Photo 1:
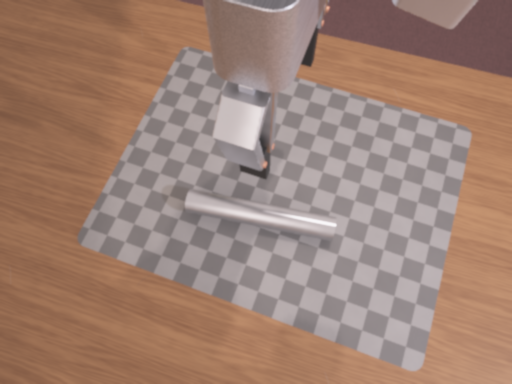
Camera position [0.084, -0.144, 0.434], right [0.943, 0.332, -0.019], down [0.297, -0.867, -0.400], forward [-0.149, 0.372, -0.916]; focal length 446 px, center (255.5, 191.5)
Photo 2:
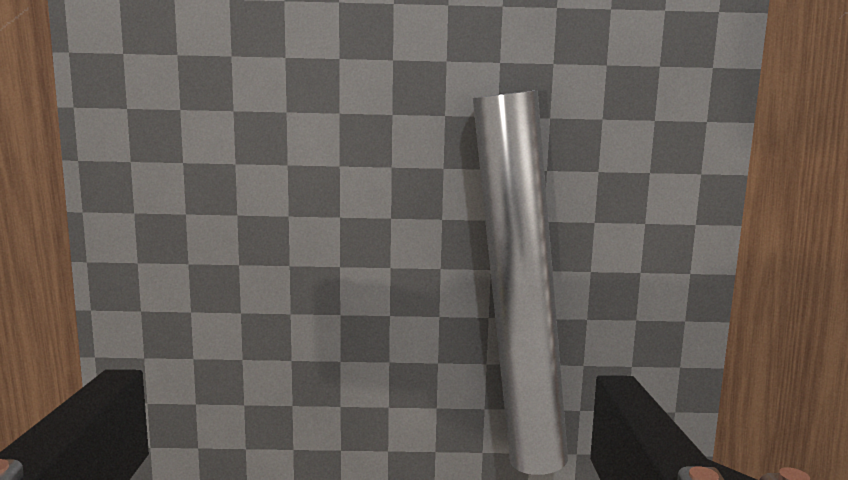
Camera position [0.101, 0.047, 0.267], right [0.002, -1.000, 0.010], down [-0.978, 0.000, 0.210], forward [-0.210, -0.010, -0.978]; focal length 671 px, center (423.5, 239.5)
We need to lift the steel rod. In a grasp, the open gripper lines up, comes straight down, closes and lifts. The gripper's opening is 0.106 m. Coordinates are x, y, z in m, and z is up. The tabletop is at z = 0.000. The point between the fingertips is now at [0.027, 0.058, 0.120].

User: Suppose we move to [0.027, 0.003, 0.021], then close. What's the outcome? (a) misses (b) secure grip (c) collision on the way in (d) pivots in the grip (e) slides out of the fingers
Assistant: e
